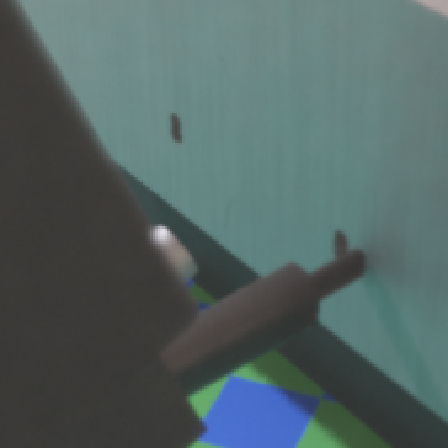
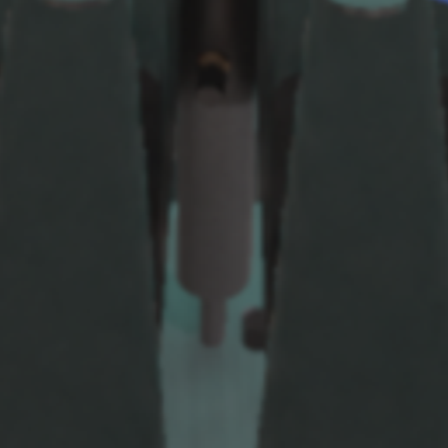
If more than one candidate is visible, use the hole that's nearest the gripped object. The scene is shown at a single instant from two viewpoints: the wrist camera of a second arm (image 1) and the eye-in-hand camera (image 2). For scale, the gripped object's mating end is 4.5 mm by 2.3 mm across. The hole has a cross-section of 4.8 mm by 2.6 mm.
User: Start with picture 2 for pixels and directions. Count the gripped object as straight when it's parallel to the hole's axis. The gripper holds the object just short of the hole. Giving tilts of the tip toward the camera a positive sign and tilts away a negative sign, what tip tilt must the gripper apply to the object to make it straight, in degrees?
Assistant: -4°
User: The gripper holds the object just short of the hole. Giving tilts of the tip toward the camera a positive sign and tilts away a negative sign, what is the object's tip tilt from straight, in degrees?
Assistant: +4°
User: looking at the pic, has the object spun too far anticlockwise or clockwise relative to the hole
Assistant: clockwise
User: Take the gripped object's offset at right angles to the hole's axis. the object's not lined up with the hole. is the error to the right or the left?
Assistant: to the left
